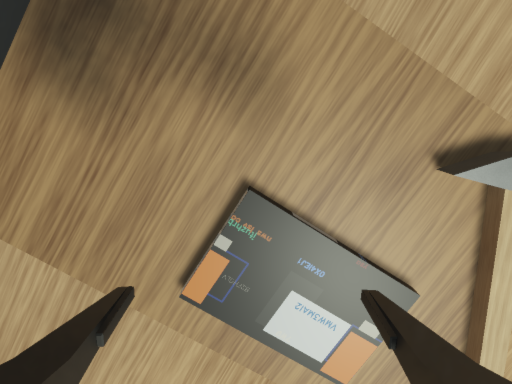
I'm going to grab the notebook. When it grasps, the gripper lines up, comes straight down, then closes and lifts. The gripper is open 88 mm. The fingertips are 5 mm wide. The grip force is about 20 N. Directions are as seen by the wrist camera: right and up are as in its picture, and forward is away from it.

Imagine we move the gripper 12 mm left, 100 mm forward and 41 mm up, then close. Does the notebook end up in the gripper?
No.

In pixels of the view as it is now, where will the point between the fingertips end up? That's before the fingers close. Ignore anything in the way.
(234, 189)
